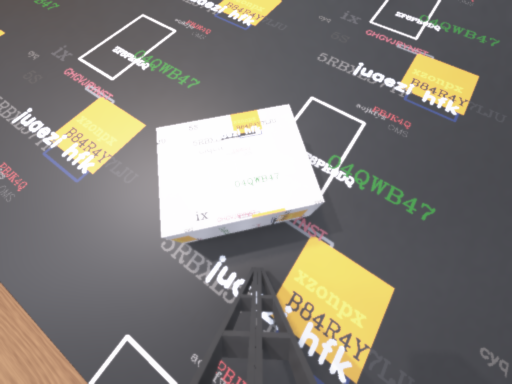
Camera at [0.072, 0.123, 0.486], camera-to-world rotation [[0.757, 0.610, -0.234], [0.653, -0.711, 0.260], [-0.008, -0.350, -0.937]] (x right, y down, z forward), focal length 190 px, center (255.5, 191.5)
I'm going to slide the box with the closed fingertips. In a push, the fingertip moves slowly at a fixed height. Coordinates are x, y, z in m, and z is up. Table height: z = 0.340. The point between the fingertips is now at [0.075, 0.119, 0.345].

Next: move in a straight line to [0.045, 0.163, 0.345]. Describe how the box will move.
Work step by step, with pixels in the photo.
The push goes from [257, 271] to [264, 198].
In the photo, it goes mostly up.
The center of mass is at [236, 174]. Projected to the push's height, it's at [238, 180].
The push's line passes right of the center of mass.
Pushing up, right of the center of mass, turns it counterclockwise.
Answer: It slides, and turns counterclockwise by about 15° (seen from above).
